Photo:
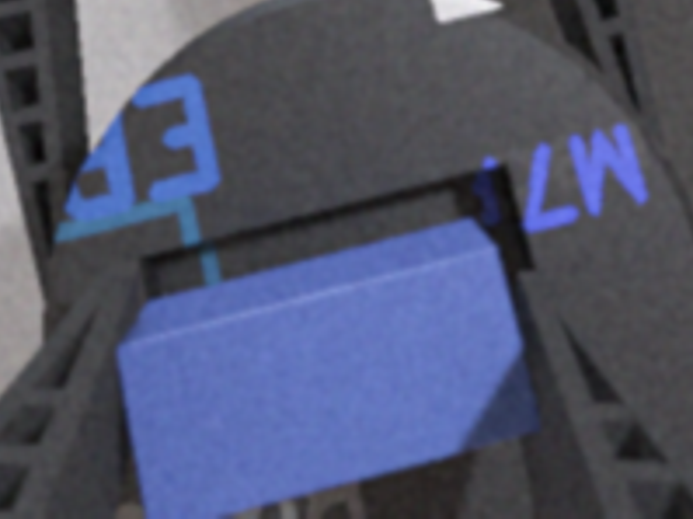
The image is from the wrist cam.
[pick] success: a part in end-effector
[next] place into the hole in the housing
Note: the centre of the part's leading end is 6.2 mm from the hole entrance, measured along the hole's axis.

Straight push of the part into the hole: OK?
Yes. It's lined up and straight, so guide it straight in.
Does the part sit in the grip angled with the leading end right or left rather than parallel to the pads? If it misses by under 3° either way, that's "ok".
ok
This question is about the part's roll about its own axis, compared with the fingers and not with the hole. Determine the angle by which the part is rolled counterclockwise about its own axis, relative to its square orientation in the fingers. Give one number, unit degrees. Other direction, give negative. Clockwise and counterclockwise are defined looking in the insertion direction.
+14.6
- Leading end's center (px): x=327, y=336
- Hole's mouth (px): x=348, y=316
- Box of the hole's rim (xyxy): [138, 161, 566, 480]
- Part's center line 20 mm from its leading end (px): x=326, y=379
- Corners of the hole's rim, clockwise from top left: x=138, y=256, x=507, y=161, x=566, y=377, x=180, y=480
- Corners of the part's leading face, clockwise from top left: x=148, y=302, x=469, y=218, x=509, y=371, x=178, y=459
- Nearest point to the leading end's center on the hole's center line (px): x=349, y=327
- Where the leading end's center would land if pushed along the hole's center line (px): x=327, y=324
